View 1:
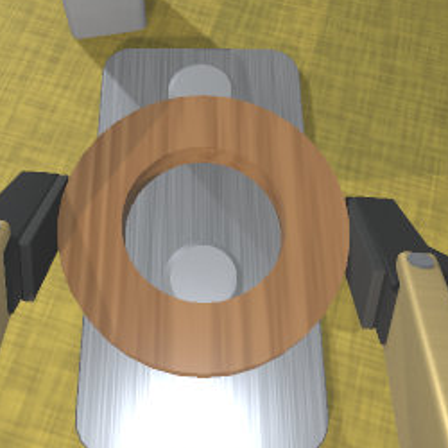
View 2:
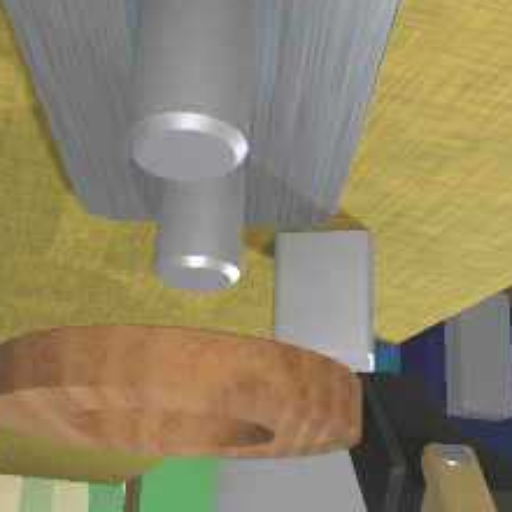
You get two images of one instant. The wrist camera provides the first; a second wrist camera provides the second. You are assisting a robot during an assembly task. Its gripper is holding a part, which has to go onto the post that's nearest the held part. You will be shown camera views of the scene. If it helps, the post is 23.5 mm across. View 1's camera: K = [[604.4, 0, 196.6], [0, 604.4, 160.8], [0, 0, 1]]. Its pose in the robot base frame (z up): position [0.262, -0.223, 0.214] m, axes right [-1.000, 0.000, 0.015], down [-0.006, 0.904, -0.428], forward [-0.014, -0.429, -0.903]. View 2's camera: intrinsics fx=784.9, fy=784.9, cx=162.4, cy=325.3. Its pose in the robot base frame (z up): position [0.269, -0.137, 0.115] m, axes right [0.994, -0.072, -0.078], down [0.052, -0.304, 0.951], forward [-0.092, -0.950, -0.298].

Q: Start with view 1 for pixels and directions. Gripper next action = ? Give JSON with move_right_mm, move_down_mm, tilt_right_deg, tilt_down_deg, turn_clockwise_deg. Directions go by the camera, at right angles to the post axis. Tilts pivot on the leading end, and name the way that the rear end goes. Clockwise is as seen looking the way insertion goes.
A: {"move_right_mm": 1.2, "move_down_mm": -1.1, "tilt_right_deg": 0, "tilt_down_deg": 0, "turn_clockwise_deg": 0}
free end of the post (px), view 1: [203, 277]
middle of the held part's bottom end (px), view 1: [203, 232]
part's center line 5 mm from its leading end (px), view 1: [203, 225]
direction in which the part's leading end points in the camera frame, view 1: [-0.02, 0.43, 0.90]
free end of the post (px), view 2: [184, 156]
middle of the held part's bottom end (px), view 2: [173, 380]
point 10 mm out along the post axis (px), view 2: [180, 205]
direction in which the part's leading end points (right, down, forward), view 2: [0.08, -0.95, 0.30]
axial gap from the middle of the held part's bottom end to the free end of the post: 43 mm
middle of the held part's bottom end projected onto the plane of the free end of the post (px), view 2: [190, 154]
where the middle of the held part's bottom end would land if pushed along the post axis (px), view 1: [199, 280]
